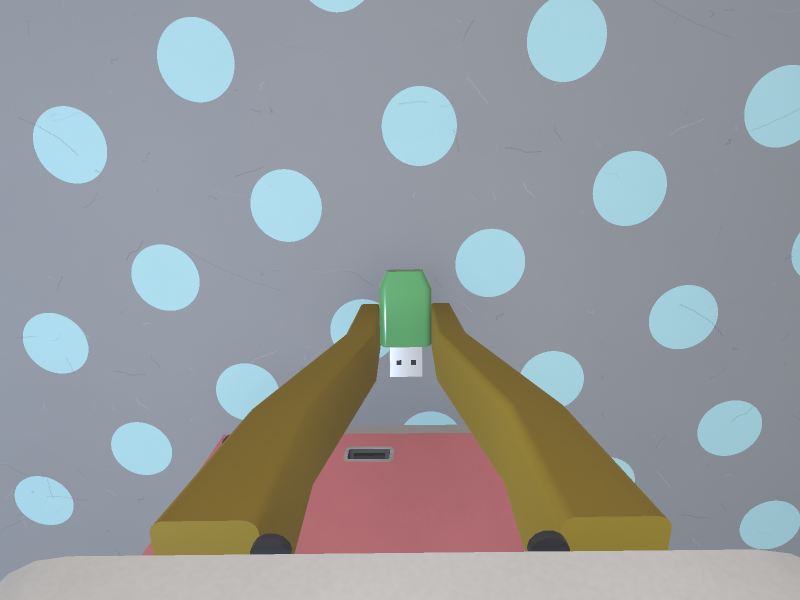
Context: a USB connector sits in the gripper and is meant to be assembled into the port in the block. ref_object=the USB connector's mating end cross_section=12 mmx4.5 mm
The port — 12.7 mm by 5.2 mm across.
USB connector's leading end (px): [406, 375]
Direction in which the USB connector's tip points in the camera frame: [0.02, 0.98, 0.19]
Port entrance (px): [368, 453]
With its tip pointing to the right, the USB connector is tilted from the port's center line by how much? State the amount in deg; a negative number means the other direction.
0
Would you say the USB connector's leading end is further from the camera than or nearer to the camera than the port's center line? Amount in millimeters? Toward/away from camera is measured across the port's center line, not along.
Further, 34.4 mm
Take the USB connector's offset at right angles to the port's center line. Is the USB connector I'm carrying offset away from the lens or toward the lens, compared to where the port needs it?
It's offset away from the lens.
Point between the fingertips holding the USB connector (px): [405, 325]
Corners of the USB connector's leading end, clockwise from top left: [390, 373], [422, 372], [422, 377], [390, 377]
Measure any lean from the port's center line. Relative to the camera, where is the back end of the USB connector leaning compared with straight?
Away from the camera
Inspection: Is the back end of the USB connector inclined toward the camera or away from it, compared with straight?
The back end is inclined 5° away from the camera.
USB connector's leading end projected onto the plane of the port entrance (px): [406, 398]
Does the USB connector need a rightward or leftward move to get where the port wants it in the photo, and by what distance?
Leftward, 13.3 mm
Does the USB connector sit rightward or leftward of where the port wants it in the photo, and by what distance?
Rightward, 13.3 mm
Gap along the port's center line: 9.4 mm
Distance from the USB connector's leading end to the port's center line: 36.9 mm
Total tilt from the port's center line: 5°
